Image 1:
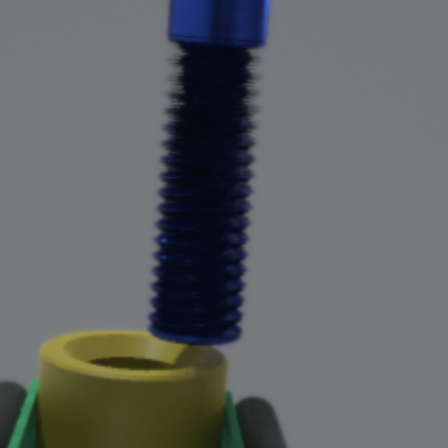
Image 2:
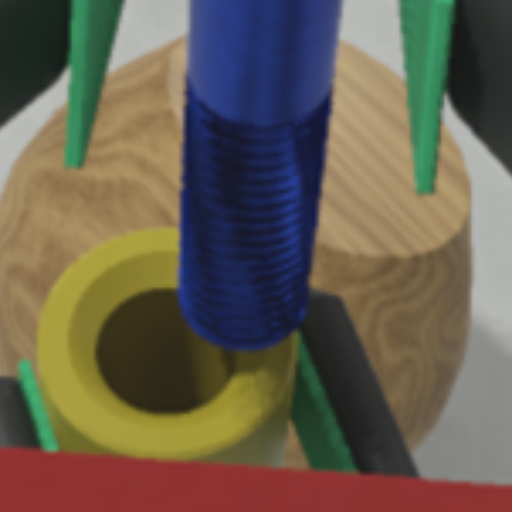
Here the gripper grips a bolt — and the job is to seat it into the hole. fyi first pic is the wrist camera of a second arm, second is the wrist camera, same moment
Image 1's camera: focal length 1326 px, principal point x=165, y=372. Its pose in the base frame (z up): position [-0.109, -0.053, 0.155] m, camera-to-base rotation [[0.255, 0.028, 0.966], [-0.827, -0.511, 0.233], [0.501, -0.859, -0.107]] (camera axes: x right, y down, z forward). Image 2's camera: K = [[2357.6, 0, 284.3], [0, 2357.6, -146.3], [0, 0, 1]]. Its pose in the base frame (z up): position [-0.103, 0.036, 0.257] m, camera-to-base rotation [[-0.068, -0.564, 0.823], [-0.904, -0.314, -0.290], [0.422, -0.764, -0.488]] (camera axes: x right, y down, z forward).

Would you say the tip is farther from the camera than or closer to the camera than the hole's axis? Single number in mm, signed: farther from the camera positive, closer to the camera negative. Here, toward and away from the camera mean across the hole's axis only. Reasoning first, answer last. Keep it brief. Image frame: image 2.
Image 2: tip at x=243, y=295, hole at x=167, y=337
Image 1: tip at x=194, y=335, hole at x=134, y=351
Let g be the gap along the axis, d the offset away from image 2's camera, and s the offset to the right in image 2
s ≈ 5.4 mm
In image 2 it looks 3.1 mm out along the axis: 0.49 g + 0.87 d - 0.03 s = 3.1
In image 1 it looks 2.1 mm out along the axis: 0.97 g + 0.23 d - 0.09 s = 2.1
Solving: g = 2.1 mm, d = 2.6 mm
=> 2.6

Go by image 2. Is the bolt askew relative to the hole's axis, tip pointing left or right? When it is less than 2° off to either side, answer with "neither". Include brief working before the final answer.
Tip at x=243, y=295
30 mm back along its center line: x=261, y=59
If it were straight, that would be at x=261, y=59
The difference has a component of 0.0 px left
At about 15.45 px/mm, that's 0.0 / 15.45 = 0.0 mm
Its tail end leans asin(0.0 / 30) = 0° that way
=> neither
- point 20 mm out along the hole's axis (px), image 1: x=147, y=156
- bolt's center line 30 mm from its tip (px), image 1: x=217, y=35
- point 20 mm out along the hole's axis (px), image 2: x=172, y=190
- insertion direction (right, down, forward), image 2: [-0.05, 0.65, 0.76]
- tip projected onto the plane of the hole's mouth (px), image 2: x=241, y=309
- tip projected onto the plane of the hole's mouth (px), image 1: x=192, y=354
